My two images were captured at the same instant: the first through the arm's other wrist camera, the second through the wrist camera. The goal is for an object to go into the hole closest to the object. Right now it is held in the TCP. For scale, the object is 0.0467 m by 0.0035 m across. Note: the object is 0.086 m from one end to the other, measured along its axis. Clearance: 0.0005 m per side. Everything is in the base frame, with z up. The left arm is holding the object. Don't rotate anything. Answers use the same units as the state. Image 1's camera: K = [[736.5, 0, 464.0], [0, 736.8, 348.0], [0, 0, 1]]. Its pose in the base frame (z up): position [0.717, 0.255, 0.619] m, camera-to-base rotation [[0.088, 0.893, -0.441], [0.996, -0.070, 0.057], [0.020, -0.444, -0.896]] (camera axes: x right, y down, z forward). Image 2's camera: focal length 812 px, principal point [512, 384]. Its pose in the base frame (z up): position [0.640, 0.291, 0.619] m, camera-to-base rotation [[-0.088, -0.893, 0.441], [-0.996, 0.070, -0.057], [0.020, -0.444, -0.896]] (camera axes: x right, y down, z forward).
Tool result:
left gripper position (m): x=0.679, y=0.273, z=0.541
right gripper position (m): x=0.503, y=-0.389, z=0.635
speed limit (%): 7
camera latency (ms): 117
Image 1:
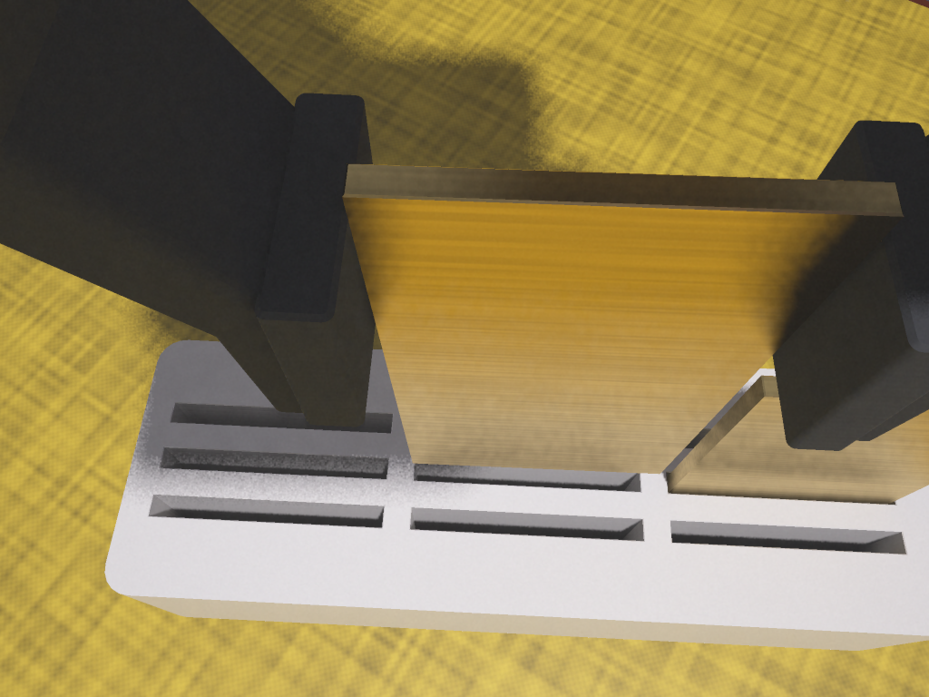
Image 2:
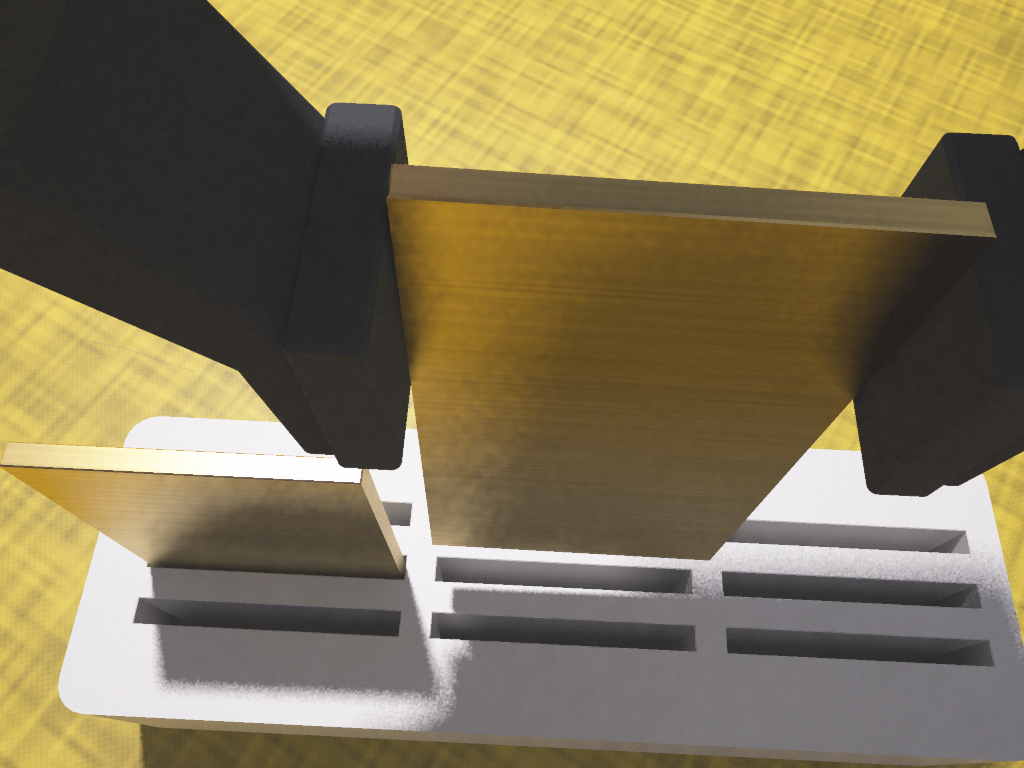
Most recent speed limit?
7%
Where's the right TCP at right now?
x=0.503, y=-0.389, z=0.635
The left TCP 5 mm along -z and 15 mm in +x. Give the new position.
x=0.694, y=0.273, z=0.536
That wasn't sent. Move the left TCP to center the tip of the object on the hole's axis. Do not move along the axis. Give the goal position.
x=0.677, y=0.273, z=0.541
